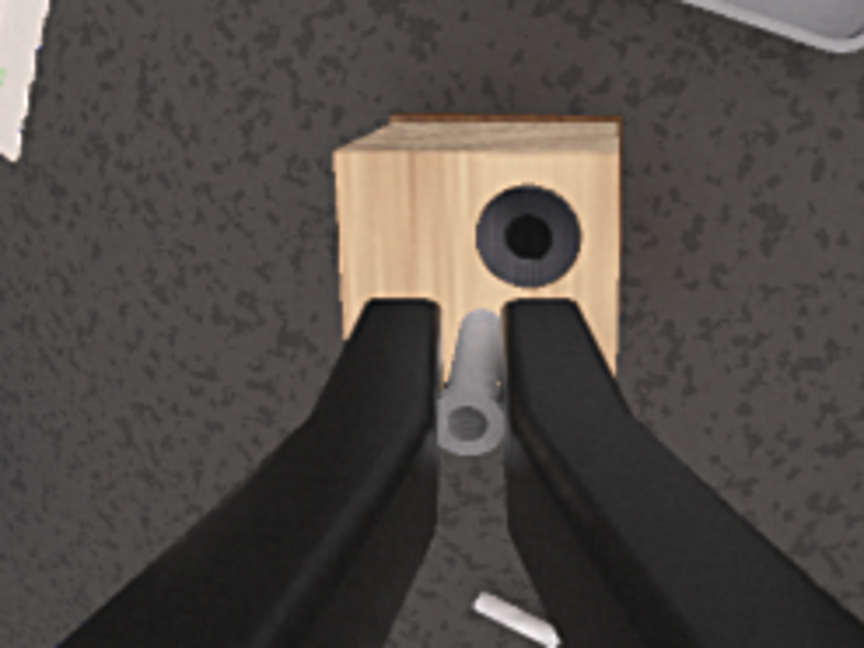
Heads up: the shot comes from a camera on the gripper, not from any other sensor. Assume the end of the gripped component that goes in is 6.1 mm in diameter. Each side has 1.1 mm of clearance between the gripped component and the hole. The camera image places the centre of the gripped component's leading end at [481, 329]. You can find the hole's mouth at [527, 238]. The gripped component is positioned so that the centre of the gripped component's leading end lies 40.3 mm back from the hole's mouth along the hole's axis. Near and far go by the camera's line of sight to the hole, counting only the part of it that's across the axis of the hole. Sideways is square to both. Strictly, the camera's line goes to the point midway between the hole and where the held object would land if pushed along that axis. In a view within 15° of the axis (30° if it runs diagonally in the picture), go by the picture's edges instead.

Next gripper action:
Swing the gripped component's back end 6° left, pivoting on its leading end. Move the gripped component 1.4 mm right and 3.1 mm closer to the camera. Then guide it straight in.
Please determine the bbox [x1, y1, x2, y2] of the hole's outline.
[505, 216, 550, 260]
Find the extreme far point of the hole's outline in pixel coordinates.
[519, 258]
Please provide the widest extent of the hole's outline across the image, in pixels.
46 px
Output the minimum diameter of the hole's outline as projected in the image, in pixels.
43 px
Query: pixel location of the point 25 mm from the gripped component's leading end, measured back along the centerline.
[468, 416]
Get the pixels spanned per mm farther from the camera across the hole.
5.3
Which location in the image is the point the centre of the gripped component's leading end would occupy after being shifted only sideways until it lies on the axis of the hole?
[499, 313]
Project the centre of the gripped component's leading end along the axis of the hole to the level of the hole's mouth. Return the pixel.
[514, 250]
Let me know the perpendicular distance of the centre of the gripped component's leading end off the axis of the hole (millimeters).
3.4 mm
